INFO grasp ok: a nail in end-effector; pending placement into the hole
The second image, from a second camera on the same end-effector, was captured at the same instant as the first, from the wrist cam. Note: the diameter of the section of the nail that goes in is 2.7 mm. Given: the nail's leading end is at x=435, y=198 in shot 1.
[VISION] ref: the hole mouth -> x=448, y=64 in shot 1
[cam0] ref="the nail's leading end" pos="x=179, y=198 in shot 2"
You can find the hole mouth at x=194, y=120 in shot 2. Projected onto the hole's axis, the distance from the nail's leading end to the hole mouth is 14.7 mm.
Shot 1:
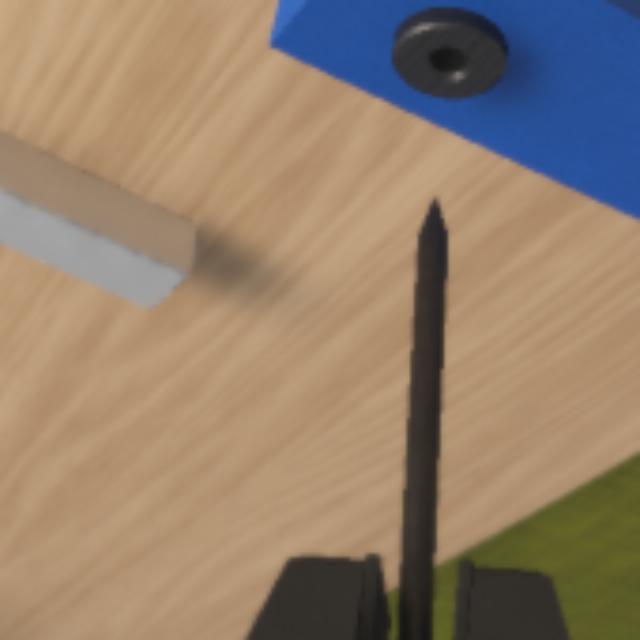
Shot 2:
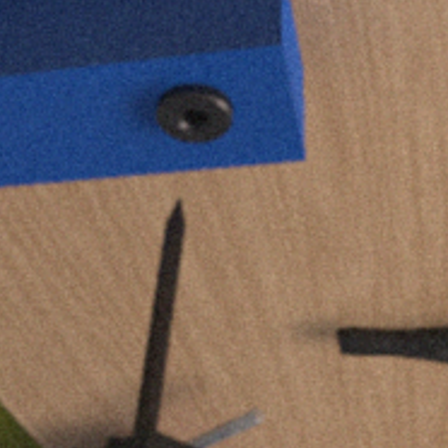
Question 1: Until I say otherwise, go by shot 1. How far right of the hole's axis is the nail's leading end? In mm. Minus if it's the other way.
0.1

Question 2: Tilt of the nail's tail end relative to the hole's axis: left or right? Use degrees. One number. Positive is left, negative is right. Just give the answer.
-3

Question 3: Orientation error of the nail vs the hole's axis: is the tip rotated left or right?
Left

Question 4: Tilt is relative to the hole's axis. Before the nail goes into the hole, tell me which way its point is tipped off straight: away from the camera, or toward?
Toward

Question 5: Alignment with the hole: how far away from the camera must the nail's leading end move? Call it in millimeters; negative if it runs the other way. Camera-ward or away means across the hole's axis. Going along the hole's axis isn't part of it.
-1.6
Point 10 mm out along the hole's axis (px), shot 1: x=439, y=146
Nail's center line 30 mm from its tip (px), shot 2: x=148, y=406
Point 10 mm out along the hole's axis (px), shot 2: x=190, y=176
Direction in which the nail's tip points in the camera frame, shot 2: [0.11, -0.77, 0.63]
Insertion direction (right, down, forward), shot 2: [0.06, -0.77, 0.64]
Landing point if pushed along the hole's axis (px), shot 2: x=186, y=115
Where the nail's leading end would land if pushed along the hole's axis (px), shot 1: x=448, y=75

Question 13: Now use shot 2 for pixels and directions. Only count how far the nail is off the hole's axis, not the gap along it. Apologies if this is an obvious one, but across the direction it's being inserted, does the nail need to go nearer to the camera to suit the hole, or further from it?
further
